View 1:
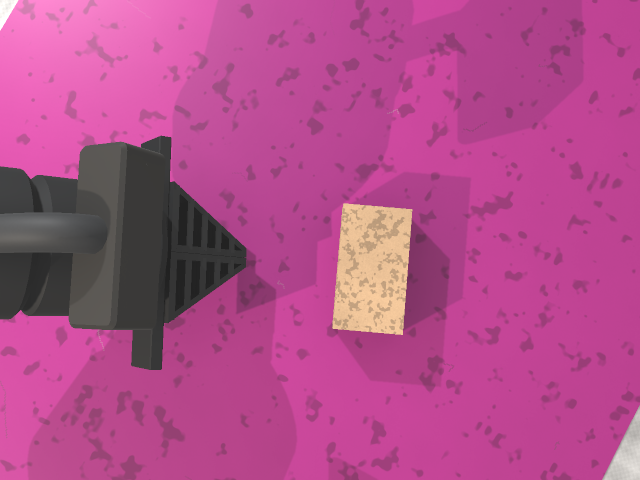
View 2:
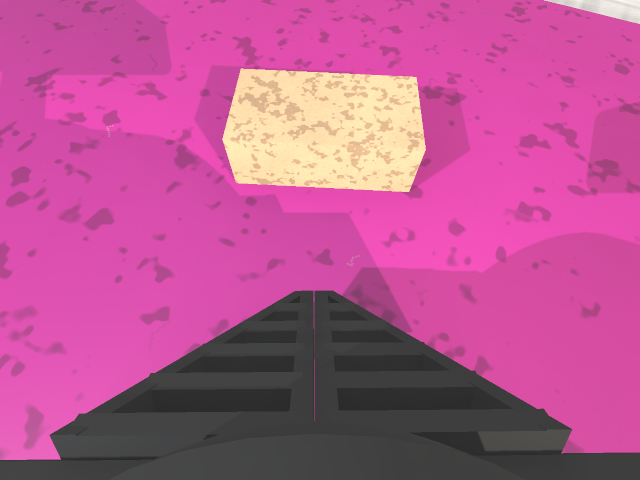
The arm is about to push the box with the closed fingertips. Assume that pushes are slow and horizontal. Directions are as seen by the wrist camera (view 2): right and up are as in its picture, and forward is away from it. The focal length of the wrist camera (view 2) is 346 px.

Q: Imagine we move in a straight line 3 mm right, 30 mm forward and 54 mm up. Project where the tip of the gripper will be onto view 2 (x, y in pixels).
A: (325, 136)

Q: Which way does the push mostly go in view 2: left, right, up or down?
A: up

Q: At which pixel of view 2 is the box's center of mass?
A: (325, 130)

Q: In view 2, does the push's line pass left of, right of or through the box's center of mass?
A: Through it

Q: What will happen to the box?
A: It slides along with almost no turn.

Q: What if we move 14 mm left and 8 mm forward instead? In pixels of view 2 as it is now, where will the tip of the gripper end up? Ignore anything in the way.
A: (263, 308)
